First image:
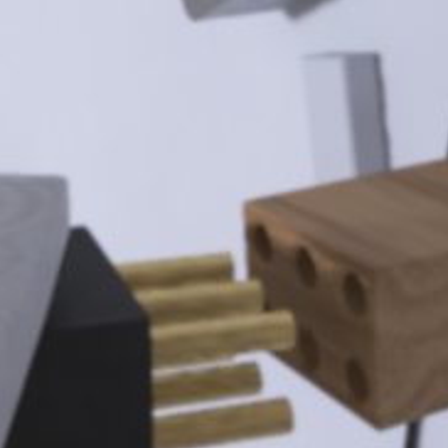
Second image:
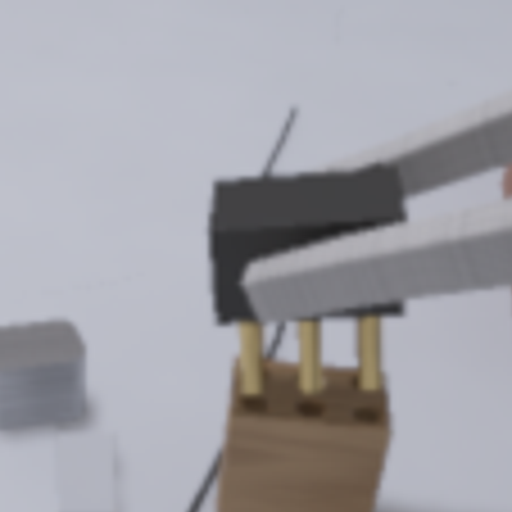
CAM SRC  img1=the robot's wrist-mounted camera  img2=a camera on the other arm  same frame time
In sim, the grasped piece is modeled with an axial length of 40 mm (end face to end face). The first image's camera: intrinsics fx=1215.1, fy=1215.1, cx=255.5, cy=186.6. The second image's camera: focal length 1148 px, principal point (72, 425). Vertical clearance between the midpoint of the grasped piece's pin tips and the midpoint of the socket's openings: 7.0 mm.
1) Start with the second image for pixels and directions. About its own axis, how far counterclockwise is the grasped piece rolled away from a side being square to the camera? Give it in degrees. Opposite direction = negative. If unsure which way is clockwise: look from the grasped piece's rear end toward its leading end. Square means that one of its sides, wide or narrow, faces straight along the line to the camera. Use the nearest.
0
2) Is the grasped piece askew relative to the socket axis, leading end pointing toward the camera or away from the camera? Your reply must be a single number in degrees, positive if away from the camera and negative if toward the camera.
-2
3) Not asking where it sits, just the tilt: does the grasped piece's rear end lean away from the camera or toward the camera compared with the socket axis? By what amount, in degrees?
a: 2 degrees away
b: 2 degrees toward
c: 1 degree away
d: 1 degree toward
a
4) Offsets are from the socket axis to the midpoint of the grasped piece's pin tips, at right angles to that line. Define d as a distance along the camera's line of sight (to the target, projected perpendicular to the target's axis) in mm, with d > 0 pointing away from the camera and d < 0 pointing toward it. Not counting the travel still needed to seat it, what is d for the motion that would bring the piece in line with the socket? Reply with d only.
2.8
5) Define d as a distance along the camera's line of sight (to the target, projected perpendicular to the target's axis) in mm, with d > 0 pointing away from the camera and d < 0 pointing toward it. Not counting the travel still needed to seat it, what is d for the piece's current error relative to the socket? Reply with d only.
-2.8
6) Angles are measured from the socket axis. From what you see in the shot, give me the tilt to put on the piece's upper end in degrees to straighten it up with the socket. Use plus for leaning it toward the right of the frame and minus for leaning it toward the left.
10°
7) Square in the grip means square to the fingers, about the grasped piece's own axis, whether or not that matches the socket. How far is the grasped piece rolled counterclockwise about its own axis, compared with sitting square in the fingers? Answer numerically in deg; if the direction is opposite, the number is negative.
11
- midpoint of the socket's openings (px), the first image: (304, 309)
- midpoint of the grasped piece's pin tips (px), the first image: (257, 337)
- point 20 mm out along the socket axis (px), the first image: (172, 344)
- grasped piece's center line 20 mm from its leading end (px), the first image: (113, 356)
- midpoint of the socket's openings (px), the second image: (310, 391)
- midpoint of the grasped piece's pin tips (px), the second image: (310, 372)
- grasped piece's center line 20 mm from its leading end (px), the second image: (308, 289)
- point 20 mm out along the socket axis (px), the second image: (324, 314)
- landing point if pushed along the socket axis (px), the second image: (306, 398)
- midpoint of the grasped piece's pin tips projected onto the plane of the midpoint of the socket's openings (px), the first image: (301, 325)
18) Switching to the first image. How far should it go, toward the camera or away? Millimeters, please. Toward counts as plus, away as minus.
+2.0 mm
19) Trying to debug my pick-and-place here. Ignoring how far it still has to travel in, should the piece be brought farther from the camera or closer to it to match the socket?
Closer
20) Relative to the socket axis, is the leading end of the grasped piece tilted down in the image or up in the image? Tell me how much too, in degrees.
down, 7 degrees
